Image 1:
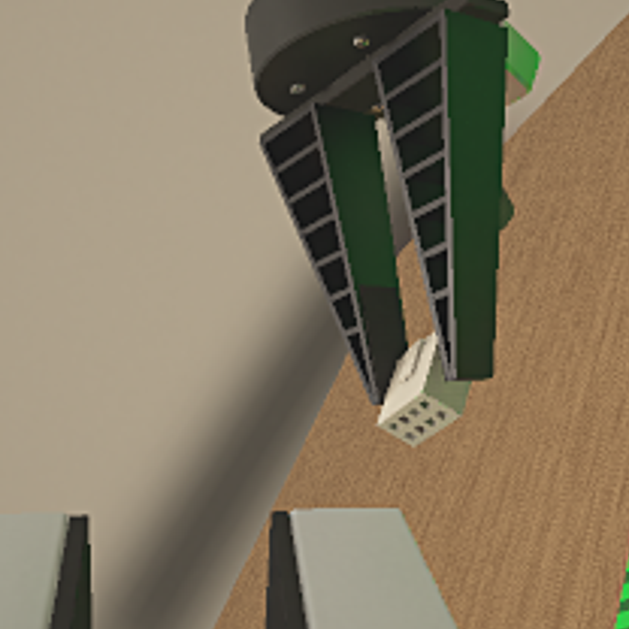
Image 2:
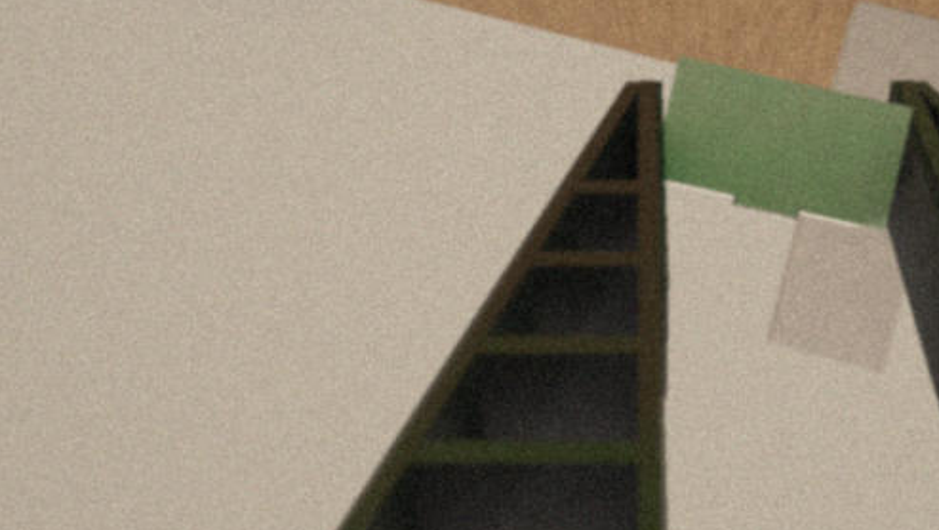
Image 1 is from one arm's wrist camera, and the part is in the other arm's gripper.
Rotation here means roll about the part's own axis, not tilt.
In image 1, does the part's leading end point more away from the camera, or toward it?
toward
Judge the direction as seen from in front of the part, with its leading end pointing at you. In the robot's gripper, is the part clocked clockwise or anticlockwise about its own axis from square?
anticlockwise
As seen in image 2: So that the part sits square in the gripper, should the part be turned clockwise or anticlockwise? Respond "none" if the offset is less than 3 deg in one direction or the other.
anticlockwise
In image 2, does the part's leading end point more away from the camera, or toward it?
away
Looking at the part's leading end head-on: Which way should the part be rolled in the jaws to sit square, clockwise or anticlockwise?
clockwise
